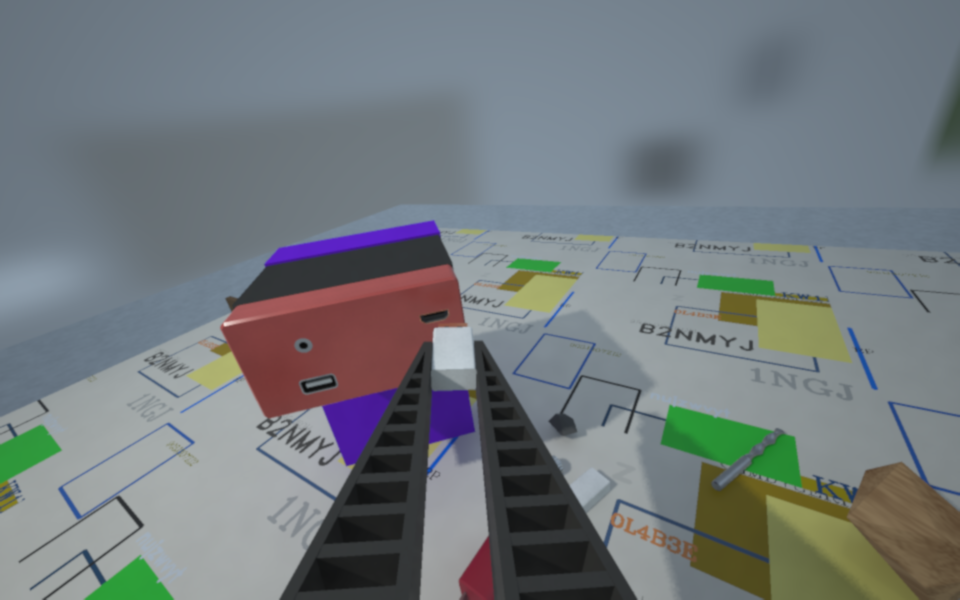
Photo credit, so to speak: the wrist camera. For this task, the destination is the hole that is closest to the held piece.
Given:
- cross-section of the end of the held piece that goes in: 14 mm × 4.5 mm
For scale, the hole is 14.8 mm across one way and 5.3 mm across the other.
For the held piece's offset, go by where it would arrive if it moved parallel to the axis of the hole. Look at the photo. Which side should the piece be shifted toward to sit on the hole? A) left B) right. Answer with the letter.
A

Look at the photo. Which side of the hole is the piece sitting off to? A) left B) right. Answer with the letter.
B

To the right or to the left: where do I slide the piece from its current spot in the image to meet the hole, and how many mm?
To the left, 7.5 mm

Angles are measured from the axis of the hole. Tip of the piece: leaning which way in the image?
Right

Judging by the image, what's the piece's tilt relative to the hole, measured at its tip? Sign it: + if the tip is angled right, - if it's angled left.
9°

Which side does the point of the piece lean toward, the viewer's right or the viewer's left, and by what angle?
The viewer's right, 9°

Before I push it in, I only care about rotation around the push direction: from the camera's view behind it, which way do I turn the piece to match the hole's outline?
Counterclockwise

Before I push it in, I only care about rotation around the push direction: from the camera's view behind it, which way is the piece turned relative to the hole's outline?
Clockwise
